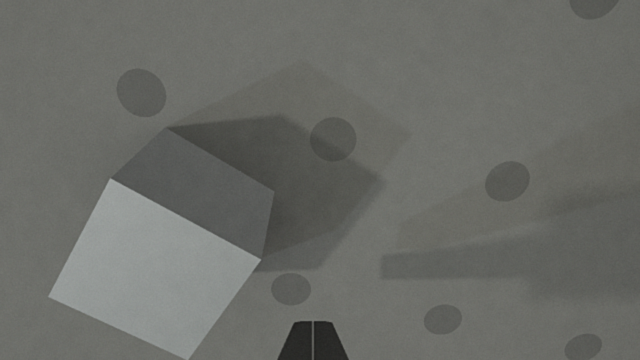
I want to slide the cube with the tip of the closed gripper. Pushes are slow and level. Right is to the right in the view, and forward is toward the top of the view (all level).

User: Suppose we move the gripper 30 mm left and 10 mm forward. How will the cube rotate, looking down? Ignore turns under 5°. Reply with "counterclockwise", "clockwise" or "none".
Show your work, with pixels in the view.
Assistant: The push goes from [313, 331] to [201, 304].
In the view, it goes mostly left.
The center of mass is at [175, 237]. Projected to the push's height, it's at [164, 257].
The push's line passes below the center of mass.
Pushing left, below the center of mass, turns it clockwise.
Answer: clockwise
